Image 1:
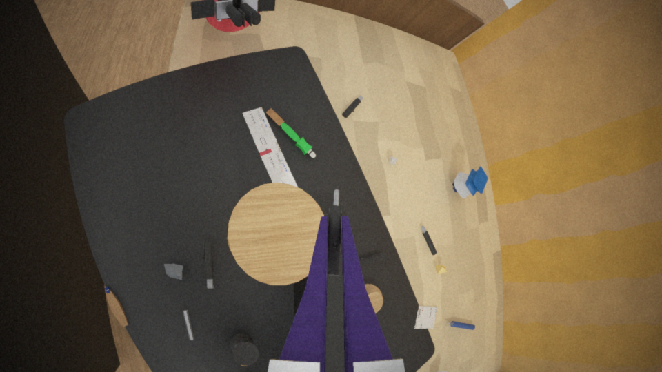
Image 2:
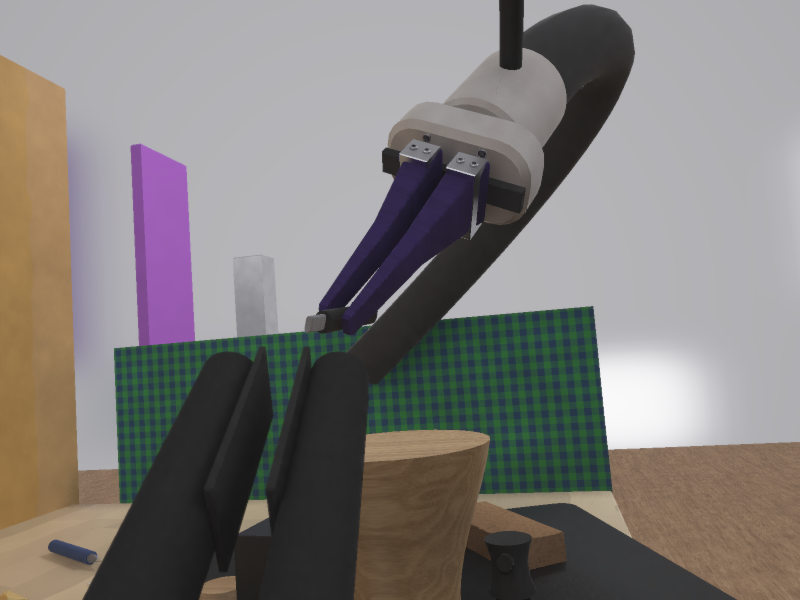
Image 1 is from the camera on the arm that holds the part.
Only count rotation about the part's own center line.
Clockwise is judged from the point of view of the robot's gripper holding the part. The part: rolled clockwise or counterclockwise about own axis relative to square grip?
Clockwise
